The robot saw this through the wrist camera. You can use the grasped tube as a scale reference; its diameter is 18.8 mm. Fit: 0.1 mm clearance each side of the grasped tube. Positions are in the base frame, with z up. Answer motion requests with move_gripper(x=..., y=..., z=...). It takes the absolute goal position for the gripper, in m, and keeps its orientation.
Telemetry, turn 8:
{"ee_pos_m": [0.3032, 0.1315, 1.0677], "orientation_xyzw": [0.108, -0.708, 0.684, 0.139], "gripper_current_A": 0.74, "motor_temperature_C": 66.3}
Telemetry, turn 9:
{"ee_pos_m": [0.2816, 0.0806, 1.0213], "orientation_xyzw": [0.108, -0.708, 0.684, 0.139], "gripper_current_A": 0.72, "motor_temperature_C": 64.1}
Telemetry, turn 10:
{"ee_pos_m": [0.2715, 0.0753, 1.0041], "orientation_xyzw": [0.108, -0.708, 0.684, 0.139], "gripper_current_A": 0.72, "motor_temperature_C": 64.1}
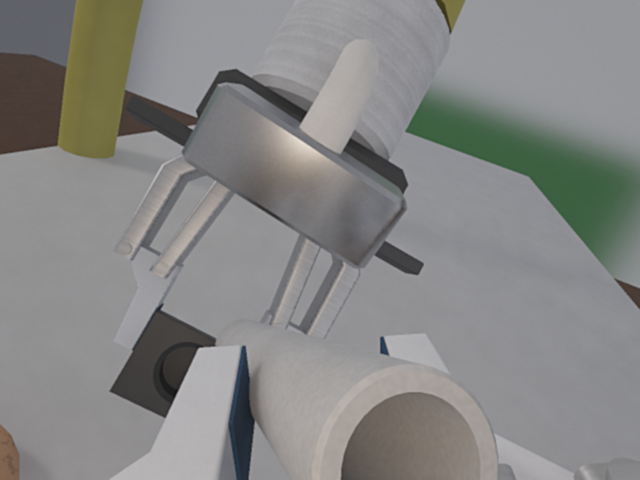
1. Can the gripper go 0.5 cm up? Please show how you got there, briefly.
Now at [0.2715, 0.0753, 1.0041]
Move by [0.0000, 0.0000, 0.0050]
x: 0.2715 + 0.0000 = 0.2715
y: 0.0753 + 0.0000 = 0.0753
z: 1.0041 + 0.0050 = 1.0091
Answer: move_gripper(x=0.2715, y=0.0753, z=1.0091)

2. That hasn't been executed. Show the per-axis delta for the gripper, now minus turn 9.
[-0.0101, -0.0053, -0.0172]
